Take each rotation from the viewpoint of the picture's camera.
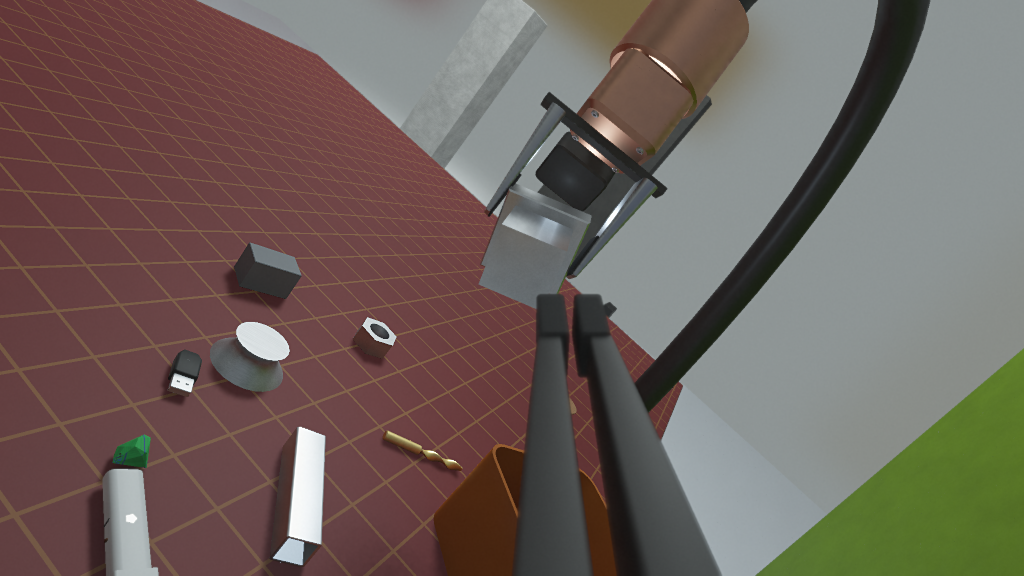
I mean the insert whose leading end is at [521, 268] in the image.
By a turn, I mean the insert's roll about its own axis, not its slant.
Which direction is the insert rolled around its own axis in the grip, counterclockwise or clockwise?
Counterclockwise
